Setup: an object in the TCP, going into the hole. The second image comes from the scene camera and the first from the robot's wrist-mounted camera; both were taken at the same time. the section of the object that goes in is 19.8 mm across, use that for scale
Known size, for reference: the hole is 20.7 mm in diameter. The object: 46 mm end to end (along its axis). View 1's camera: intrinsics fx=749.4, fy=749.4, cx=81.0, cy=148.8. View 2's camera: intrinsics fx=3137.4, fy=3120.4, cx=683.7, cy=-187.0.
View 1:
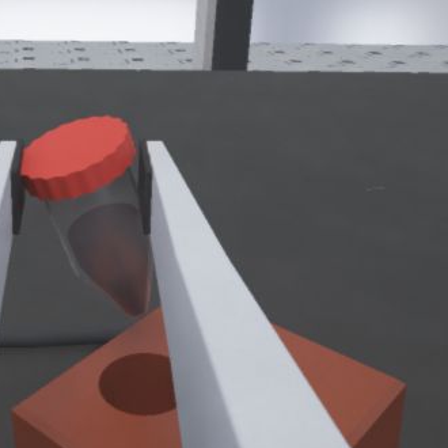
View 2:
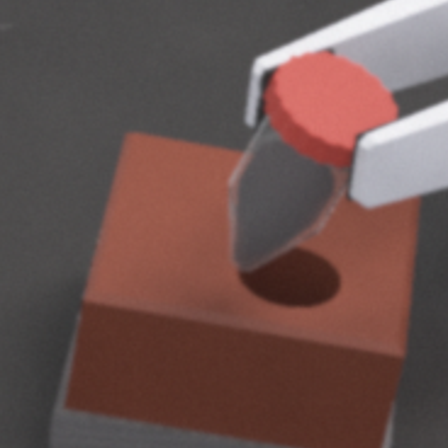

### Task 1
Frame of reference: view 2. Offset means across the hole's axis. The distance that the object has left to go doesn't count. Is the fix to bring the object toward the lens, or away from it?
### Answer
Away from the lens, 11 mm.
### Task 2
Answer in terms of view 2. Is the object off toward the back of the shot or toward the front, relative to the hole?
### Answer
Toward the front
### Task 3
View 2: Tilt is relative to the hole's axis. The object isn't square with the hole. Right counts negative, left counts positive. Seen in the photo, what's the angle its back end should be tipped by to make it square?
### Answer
14°
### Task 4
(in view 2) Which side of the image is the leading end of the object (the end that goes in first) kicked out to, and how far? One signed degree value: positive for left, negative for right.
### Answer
14°
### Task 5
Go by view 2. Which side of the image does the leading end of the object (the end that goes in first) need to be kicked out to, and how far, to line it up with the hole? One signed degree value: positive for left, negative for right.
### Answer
-14°
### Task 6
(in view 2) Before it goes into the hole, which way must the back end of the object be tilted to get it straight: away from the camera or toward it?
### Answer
The back end must be tilted 8° away from the camera.
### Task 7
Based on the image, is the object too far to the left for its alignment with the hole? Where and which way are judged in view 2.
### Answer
Yes
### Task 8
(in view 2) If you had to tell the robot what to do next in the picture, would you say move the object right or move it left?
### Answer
I'd say move it right.
